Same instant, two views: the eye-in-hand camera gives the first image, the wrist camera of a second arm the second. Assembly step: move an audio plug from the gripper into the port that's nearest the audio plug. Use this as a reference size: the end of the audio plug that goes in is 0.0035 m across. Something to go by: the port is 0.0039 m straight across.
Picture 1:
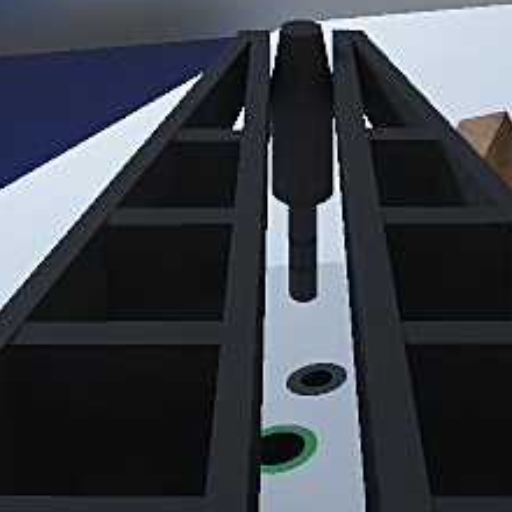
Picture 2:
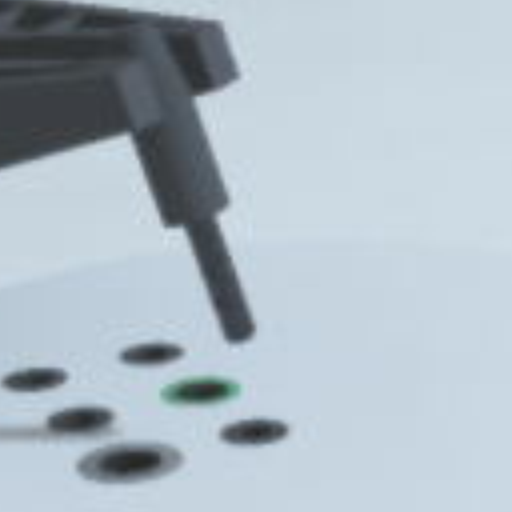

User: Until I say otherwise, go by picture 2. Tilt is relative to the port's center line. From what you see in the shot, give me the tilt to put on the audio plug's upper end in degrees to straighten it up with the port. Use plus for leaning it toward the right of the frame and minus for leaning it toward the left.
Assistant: 15°
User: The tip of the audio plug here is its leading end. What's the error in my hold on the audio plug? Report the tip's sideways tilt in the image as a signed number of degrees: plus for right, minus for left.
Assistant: 15°
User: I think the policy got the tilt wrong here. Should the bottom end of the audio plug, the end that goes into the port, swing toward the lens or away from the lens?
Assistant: away
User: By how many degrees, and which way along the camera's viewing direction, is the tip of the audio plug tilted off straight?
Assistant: 4° toward the camera
